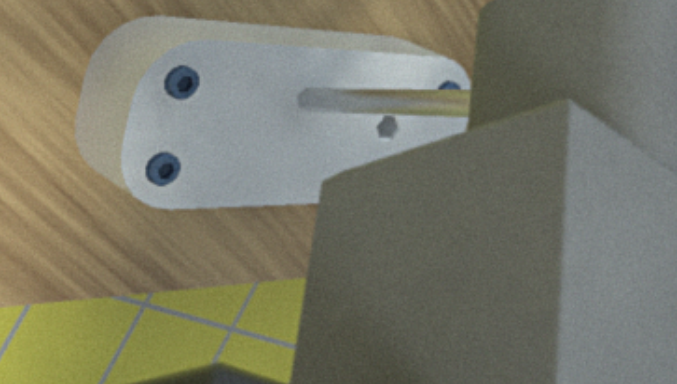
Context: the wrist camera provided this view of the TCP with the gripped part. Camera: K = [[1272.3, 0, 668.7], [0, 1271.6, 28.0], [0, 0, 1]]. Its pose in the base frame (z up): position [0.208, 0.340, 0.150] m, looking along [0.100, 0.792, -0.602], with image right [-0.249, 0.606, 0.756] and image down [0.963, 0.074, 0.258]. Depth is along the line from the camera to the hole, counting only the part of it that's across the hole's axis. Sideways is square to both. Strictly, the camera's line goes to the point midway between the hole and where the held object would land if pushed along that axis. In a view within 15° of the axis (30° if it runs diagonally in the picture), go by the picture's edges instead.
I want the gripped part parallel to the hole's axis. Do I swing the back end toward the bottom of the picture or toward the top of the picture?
Down

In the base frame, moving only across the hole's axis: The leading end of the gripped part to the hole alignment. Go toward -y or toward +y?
+y

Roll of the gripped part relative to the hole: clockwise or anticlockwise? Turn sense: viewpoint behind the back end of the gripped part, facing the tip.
Clockwise

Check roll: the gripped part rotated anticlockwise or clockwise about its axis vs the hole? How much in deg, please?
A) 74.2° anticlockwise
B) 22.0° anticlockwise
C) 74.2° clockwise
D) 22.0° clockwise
D

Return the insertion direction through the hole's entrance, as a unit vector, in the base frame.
[0.00, 0.00, -1.00]

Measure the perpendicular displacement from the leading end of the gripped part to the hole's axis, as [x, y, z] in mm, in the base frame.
[3.8, 15.2, 0.0]

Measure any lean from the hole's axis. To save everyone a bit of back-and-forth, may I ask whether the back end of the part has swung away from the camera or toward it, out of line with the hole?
Toward

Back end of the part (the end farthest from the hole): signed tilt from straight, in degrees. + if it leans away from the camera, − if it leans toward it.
-10.3°

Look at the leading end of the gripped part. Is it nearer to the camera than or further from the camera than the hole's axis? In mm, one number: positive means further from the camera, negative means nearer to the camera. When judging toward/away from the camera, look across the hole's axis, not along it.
-15.6

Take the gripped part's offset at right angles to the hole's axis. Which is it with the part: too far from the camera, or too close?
Too close to the camera, 15.6 mm.

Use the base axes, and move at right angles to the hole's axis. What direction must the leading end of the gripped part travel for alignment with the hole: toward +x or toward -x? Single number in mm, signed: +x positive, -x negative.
3.8

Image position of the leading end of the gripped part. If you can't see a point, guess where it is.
[306, 99]

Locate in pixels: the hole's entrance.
[388, 127]

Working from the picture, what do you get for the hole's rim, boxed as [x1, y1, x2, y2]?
[378, 116, 398, 138]

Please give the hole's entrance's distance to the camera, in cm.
18.3 cm

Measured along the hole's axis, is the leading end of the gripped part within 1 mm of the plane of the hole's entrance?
Yes

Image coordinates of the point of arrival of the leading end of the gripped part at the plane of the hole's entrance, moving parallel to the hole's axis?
[304, 98]
